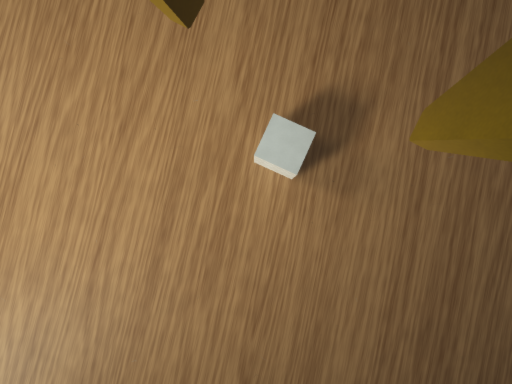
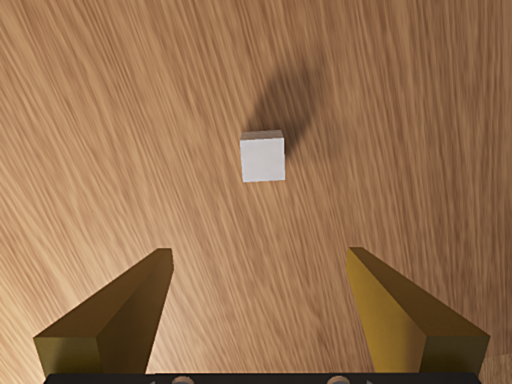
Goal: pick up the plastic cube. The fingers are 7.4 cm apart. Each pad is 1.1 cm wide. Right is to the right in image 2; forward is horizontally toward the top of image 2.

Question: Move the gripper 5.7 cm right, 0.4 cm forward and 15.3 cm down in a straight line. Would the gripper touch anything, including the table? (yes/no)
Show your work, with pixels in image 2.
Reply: Path of the gripper's tip: (259, 257) to (326, 156)
Height above the table: 16.5 cm to 1.2 cm
After 14.1 cm, a finger hits the plastic cube at (268, 169).
Answer: yes
